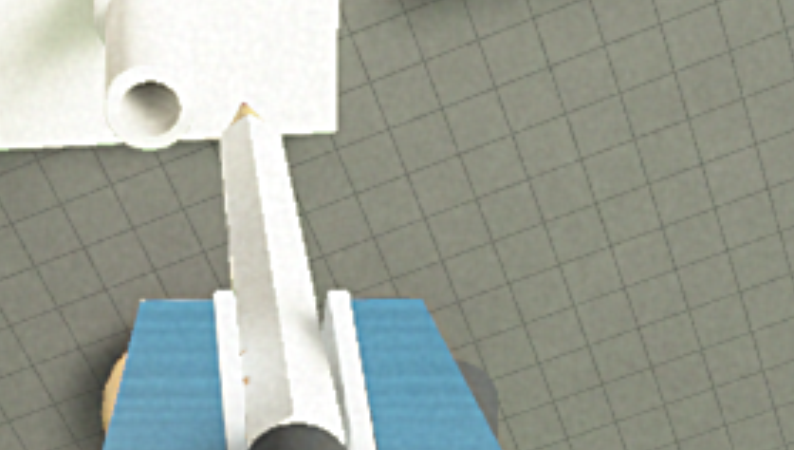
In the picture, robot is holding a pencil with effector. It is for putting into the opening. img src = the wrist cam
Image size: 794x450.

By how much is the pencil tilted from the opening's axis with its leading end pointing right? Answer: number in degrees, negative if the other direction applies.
1

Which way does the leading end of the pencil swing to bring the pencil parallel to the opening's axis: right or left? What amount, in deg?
left, 1 degree

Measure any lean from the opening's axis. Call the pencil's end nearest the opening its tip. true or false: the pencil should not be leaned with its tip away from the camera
true

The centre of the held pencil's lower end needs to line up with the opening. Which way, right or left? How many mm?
left, 13 mm

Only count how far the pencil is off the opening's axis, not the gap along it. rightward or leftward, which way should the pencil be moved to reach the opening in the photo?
leftward
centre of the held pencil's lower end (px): (243, 104)
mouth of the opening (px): (150, 108)
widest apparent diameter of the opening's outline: 63 px
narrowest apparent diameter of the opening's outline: 57 px
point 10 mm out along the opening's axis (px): (151, 140)
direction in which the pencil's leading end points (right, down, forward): [0.01, -0.31, 0.95]
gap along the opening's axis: 2 mm
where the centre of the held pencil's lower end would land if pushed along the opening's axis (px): (242, 98)
